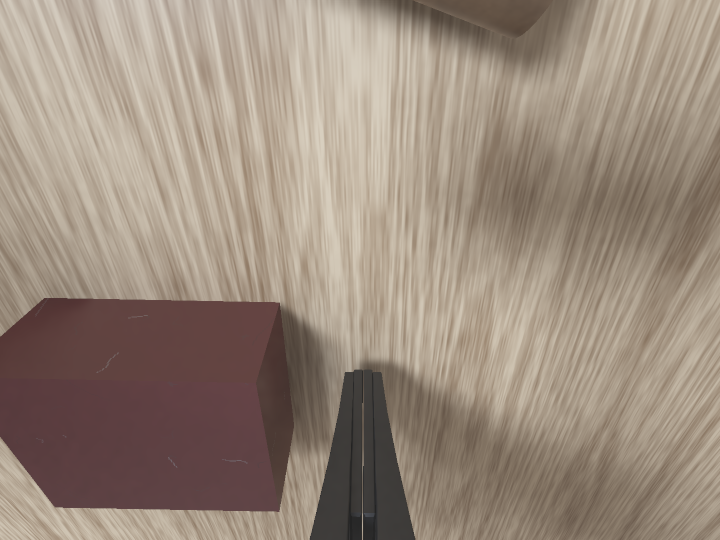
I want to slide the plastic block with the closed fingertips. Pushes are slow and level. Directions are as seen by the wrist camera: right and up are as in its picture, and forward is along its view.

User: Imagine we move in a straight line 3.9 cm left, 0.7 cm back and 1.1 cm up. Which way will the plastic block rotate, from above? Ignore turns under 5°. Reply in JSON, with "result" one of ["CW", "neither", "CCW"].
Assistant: {"result": "CCW"}
